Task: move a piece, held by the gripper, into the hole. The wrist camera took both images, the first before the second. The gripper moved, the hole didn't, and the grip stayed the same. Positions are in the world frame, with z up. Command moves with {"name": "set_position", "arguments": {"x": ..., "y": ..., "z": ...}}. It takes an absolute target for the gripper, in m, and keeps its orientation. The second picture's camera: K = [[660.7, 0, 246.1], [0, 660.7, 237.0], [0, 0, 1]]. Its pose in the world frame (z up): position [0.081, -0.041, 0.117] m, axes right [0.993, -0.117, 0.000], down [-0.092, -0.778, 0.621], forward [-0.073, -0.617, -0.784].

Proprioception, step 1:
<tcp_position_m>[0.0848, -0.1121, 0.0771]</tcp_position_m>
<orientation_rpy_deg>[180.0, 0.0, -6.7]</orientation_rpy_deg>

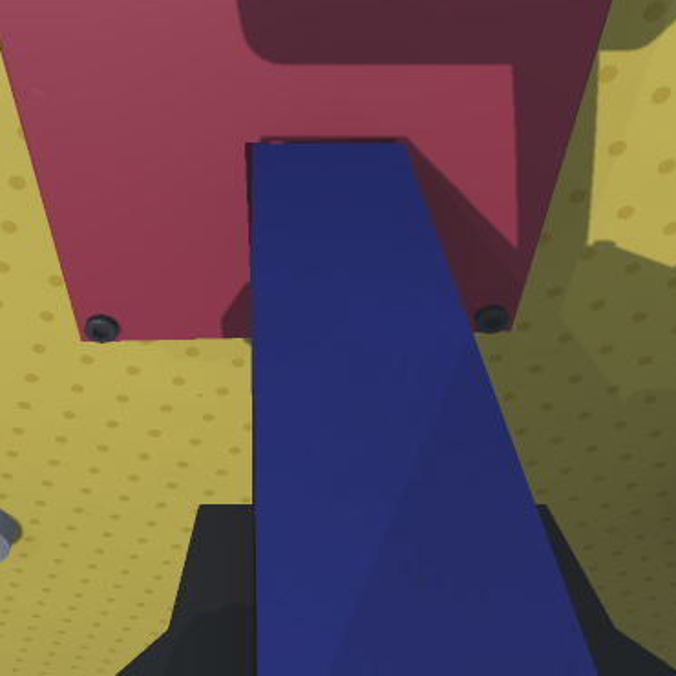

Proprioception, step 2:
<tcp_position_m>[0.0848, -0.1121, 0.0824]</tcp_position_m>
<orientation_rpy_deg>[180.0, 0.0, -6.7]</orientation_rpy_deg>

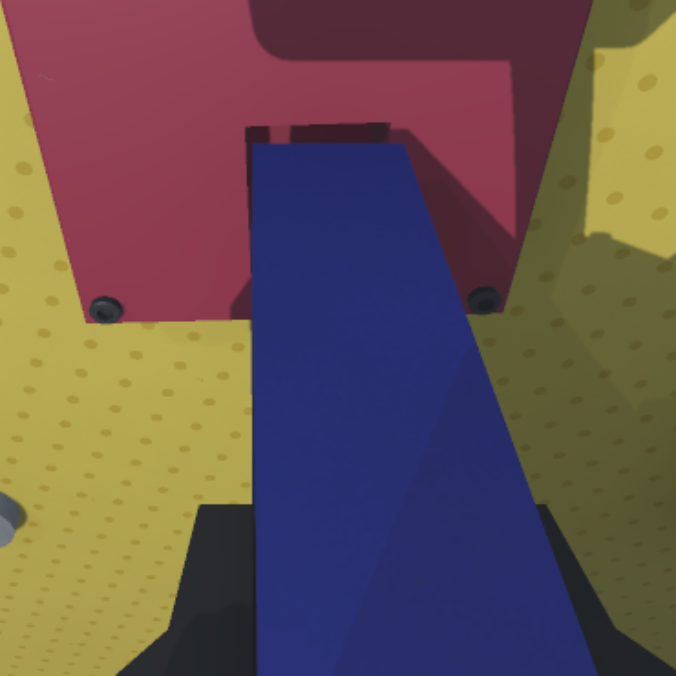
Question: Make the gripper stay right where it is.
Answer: {"name": "set_position", "arguments": {"x": 0.0848, "y": -0.1121, "z": 0.0824}}
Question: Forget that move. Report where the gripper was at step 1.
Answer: [0.0848, -0.1121, 0.0771]
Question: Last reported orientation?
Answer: [180.0, 0.0, -6.7]
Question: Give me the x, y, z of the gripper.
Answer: [0.0848, -0.1121, 0.0824]
